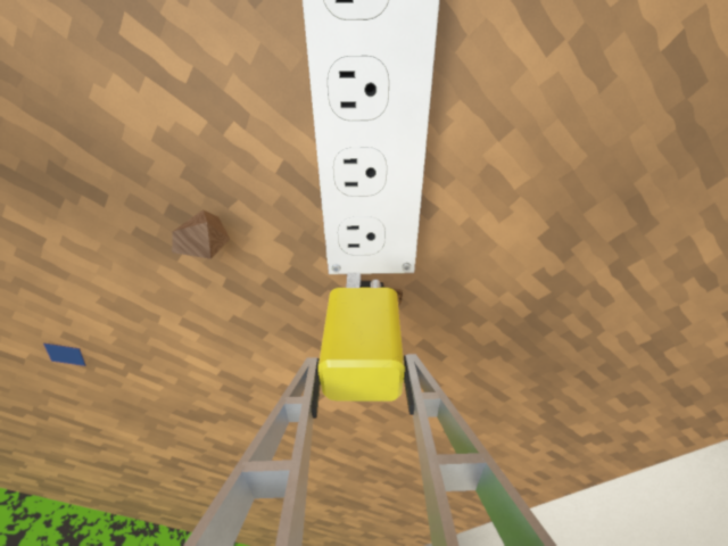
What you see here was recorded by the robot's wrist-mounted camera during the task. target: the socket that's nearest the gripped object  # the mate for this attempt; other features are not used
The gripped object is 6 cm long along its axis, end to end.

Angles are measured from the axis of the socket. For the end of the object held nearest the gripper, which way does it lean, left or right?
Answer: left
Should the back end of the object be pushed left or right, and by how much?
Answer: Right, 2°
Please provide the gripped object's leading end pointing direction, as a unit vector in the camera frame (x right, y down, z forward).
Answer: [0.02, -0.61, 0.79]
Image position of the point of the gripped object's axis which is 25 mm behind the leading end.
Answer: (363, 317)
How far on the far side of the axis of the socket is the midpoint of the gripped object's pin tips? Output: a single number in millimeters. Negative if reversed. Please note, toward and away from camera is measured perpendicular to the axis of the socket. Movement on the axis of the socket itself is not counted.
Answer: 4
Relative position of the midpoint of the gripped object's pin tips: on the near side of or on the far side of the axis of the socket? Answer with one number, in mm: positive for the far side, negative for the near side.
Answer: 4
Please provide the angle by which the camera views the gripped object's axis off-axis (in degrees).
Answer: 39
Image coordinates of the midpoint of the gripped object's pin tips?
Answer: (364, 282)
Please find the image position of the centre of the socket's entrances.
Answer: (361, 236)
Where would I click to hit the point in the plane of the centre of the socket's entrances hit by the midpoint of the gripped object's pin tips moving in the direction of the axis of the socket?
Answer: (363, 242)
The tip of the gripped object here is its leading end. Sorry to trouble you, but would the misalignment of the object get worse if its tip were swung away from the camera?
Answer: No
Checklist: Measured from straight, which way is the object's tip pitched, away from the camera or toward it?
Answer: The tip is pitched 3° toward the camera.
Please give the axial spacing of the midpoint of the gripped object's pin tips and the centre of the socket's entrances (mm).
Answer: 43
